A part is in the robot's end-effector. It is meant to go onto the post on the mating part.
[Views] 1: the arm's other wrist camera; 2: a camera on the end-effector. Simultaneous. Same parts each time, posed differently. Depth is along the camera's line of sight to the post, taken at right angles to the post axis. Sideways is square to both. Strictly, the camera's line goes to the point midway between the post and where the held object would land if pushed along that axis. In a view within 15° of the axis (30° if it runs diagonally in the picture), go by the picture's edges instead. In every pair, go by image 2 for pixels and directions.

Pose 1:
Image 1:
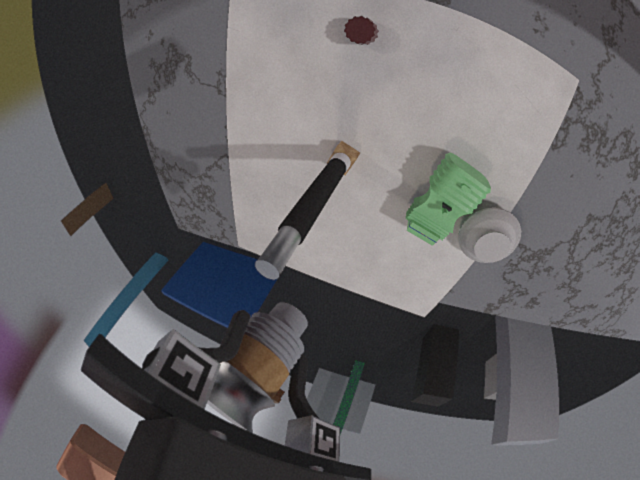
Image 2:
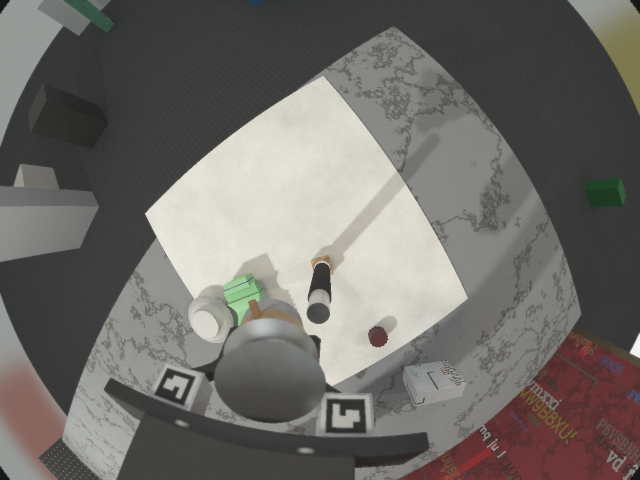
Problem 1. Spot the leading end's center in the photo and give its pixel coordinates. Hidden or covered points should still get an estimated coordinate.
x=272, y=316

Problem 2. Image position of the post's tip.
x=318, y=313

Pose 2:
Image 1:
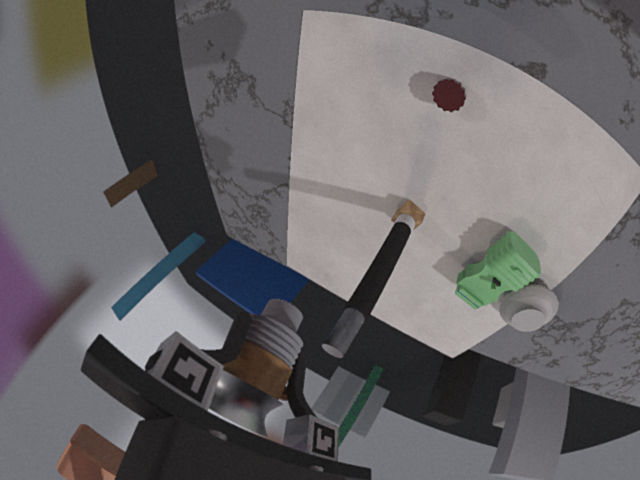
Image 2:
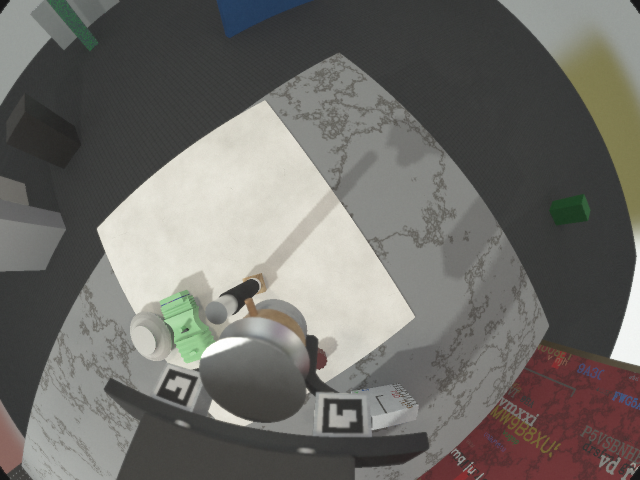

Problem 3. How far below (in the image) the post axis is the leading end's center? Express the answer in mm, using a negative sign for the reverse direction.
+0.4

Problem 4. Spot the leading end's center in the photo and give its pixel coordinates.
x=281, y=317

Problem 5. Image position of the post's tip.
x=216, y=313

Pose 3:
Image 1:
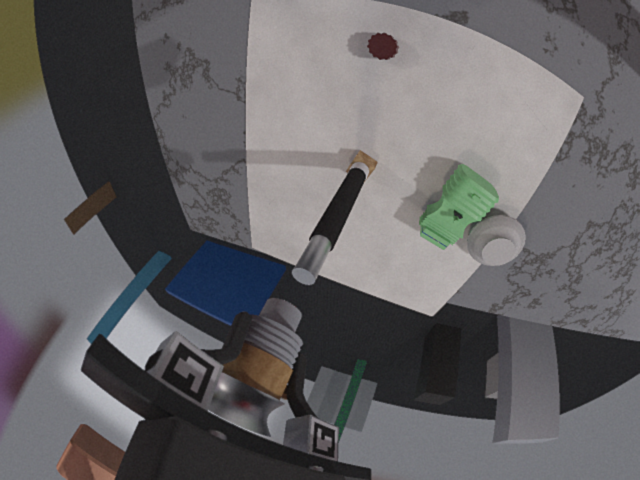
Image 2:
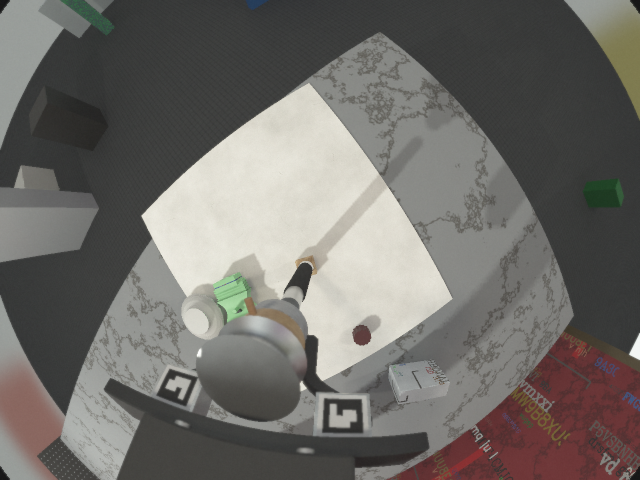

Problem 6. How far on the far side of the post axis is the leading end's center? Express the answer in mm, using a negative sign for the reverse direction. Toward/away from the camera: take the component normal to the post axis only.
-1.5

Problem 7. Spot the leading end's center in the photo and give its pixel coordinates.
x=283, y=317

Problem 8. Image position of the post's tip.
x=288, y=307

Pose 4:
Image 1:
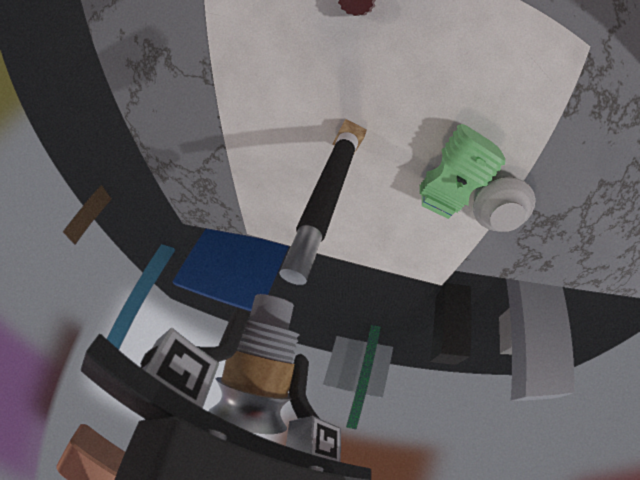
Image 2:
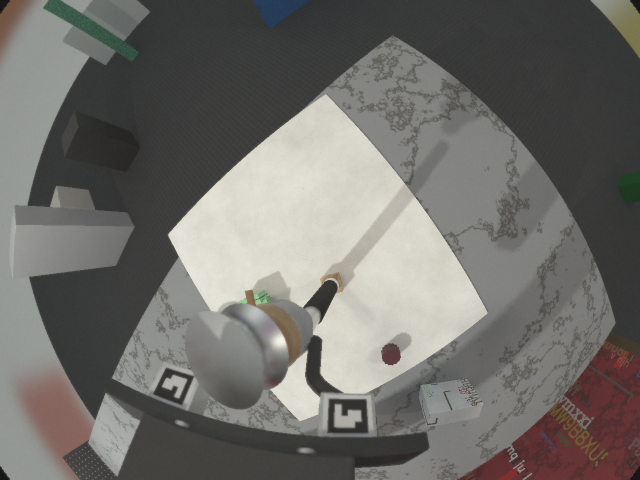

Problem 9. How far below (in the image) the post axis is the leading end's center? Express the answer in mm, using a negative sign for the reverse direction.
-7.8

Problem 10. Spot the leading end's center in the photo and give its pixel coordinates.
x=296, y=322

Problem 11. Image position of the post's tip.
x=301, y=329

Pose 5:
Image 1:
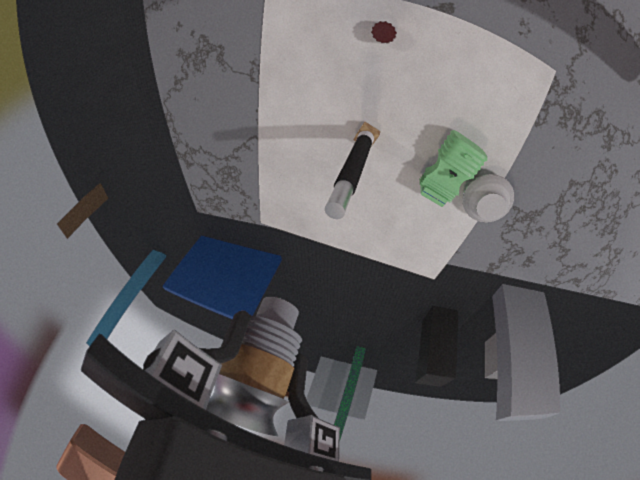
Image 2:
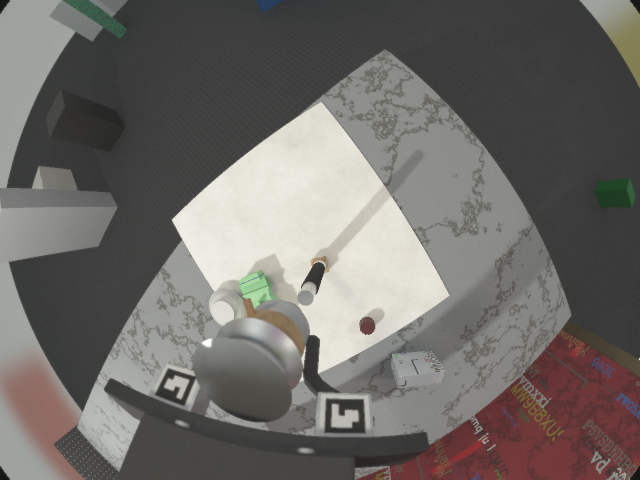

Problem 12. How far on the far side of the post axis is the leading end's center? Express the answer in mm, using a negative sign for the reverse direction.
-9.9

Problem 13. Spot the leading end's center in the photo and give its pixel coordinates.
x=286, y=317

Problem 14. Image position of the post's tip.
x=305, y=298
